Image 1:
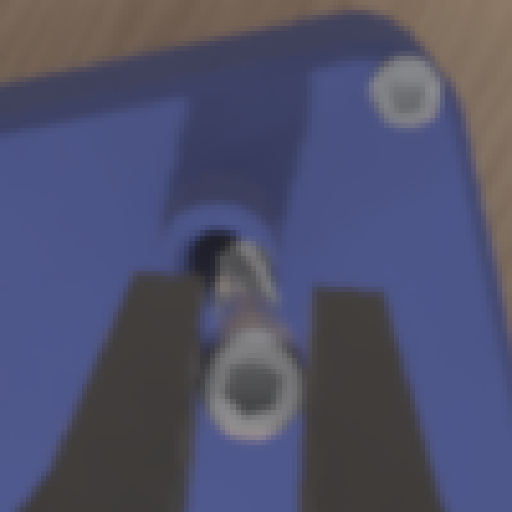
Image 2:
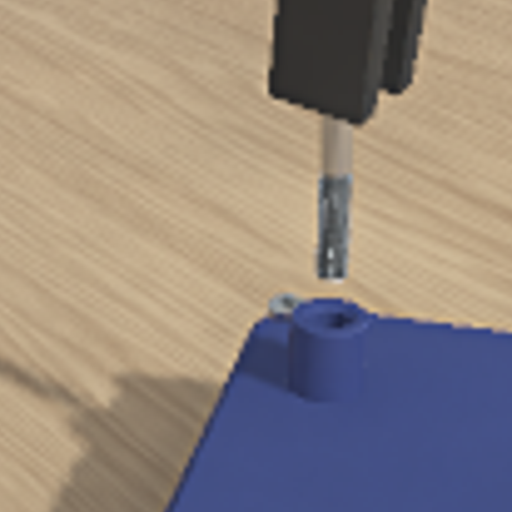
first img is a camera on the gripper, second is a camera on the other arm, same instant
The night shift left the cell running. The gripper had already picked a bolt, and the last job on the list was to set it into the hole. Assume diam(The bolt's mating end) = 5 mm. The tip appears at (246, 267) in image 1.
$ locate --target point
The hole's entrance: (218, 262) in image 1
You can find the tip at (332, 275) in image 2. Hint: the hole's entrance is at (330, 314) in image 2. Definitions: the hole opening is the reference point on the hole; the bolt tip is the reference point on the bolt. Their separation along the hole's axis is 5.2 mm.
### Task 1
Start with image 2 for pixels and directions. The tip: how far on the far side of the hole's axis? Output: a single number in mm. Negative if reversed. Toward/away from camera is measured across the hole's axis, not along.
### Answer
2.7
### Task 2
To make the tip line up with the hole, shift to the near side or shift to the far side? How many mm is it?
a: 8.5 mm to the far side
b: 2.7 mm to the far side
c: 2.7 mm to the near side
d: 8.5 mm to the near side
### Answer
c
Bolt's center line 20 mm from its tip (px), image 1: (249, 332)
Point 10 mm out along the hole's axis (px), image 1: (217, 294)
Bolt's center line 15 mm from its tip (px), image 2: (335, 181)
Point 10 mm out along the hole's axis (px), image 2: (334, 254)
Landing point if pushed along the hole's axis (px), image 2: (330, 306)
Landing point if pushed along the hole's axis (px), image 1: (245, 251)
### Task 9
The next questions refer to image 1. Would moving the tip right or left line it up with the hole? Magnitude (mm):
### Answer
2.5 mm left
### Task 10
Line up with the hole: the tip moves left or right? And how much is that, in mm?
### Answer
2.5 mm left
